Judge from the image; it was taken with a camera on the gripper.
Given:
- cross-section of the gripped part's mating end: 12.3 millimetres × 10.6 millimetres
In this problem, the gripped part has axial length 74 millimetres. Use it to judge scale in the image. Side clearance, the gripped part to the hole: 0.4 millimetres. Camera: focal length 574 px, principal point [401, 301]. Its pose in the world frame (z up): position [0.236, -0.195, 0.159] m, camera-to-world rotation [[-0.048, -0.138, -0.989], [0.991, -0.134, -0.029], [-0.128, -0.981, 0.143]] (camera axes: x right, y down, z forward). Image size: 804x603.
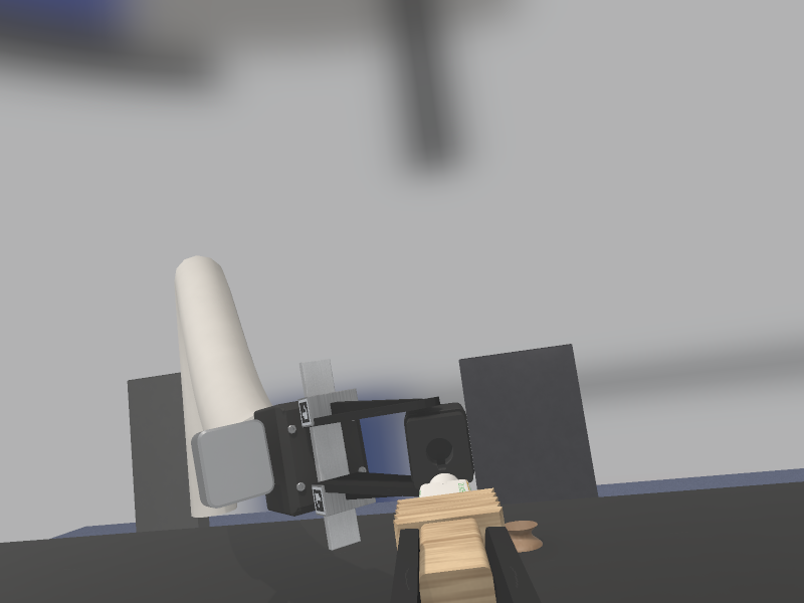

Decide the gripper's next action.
It's lined up and straight, so guide it straight in.
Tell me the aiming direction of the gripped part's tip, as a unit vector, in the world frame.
[-1.00, 0.01, 0.07]
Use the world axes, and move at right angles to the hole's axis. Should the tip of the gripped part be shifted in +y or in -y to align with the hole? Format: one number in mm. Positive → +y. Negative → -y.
-0.1
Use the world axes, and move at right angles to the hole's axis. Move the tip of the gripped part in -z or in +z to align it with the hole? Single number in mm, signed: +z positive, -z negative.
+0.2
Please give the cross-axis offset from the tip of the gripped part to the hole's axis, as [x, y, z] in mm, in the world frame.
[0.0, -0.1, 0.2]
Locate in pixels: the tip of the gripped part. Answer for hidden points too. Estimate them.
[445, 490]
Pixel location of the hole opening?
[439, 451]
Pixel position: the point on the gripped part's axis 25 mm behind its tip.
[448, 514]
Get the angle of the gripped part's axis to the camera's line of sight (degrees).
14
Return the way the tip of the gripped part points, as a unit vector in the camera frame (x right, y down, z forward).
[0.04, 0.07, 1.00]
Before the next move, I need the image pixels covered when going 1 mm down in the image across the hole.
2.4
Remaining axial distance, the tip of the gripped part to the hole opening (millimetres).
Hard to tell when looking along the axis: roughly 43 to 68 mm. A look from the side would help.
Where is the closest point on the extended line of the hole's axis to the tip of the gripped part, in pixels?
[444, 489]
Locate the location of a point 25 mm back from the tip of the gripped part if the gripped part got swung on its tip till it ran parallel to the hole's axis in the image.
[448, 514]
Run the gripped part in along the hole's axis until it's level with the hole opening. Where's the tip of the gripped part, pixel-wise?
[439, 452]
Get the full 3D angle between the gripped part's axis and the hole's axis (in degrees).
0
